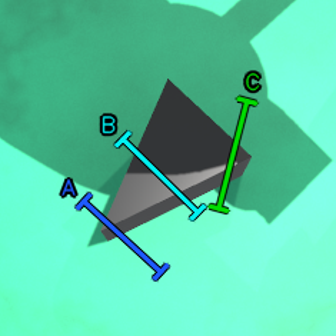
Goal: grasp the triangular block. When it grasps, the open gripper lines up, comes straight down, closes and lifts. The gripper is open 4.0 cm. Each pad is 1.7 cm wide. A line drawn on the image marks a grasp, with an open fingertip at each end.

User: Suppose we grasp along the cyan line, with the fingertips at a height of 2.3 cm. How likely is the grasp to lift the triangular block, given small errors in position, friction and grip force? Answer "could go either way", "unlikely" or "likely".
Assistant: likely
